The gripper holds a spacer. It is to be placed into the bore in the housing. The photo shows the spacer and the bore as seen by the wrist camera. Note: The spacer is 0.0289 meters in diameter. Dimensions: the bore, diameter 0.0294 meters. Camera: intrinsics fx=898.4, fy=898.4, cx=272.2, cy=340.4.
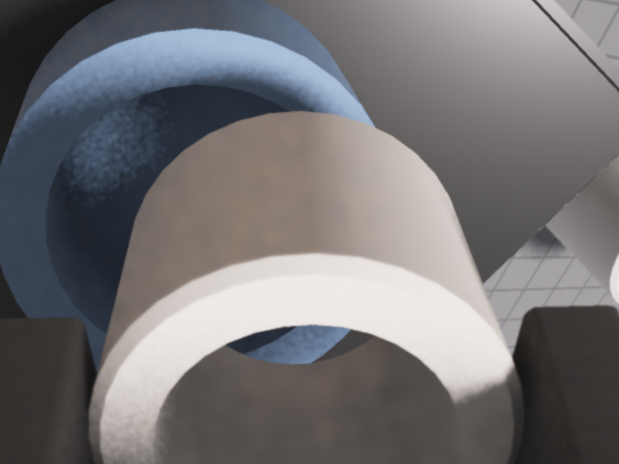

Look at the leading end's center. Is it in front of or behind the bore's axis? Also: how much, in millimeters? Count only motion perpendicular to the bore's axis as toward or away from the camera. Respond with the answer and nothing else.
0 mm

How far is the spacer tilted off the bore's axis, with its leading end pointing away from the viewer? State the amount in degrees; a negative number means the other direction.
-1.3

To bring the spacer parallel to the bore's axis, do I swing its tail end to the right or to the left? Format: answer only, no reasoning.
Right

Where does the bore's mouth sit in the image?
[200, 235]

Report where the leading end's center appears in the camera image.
[295, 271]

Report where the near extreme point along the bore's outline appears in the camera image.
[167, 87]

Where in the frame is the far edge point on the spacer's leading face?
[316, 398]

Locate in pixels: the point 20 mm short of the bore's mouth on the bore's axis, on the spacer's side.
[212, 348]

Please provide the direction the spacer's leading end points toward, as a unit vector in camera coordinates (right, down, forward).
[-0.01, -0.58, 0.82]

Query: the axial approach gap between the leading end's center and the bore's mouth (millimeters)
11 mm

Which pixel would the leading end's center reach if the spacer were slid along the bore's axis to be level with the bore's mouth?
[280, 218]
